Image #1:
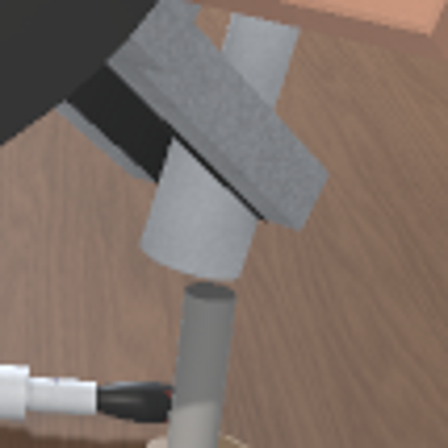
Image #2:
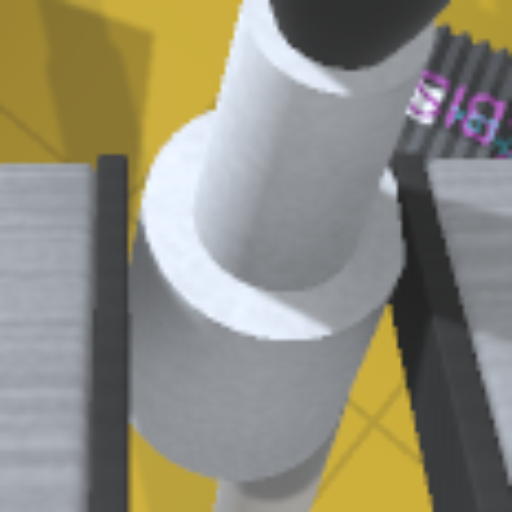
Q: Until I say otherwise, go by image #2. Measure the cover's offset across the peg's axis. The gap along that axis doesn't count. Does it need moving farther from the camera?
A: Yes.

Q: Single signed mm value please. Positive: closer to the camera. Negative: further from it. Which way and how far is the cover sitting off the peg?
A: 1.1

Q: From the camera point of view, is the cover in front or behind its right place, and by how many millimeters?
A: In front, 1.1 mm

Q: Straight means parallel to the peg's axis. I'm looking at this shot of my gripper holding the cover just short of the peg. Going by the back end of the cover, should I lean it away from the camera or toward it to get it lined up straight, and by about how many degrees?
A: Toward the camera, 11°

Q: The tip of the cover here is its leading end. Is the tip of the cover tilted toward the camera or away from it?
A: toward

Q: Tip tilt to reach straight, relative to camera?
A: 11° away from the camera.

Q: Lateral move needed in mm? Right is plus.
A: 4.3 mm

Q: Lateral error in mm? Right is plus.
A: -4.3 mm

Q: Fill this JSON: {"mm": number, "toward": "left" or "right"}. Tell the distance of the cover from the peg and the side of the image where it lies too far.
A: {"mm": 4.3, "toward": "left"}

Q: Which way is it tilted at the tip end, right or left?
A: left

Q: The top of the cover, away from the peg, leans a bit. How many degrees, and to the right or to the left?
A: 4° to the right

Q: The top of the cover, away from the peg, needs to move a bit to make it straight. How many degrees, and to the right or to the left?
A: 4° to the left
